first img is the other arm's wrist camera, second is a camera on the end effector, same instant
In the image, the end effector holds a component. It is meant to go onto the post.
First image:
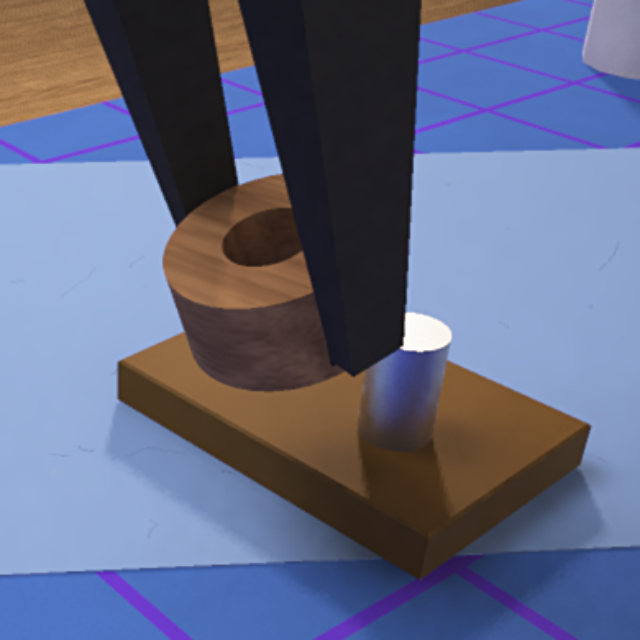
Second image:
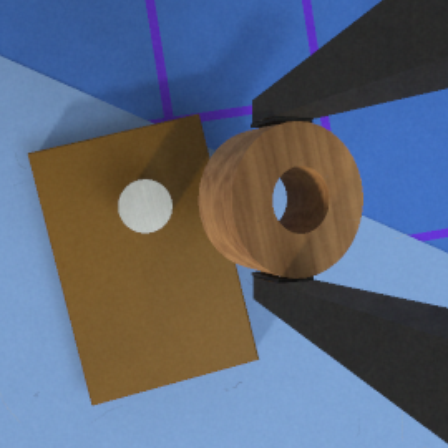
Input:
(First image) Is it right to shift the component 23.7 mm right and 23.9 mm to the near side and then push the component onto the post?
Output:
No. That move goes the wrong way. Swing the component's back end 15° right and 13° to the far side, pivoting on its leading end. Shift the component 23.7 mm right and 23.9 mm to the far side. Then push it straight on.
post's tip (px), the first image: (411, 331)
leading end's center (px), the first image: (290, 320)
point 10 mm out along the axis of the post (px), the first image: (419, 288)
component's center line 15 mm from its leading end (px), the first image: (274, 259)
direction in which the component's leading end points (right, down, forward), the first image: [0.31, 0.69, 0.66]
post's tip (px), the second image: (145, 206)
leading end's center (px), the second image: (261, 199)
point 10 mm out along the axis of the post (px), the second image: (143, 206)
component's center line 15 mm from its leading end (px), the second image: (290, 199)
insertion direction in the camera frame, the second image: [-0.10, -0.01, 1.00]
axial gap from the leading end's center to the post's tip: 12.0 mm
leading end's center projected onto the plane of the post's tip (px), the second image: (254, 199)
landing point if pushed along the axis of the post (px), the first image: (284, 373)
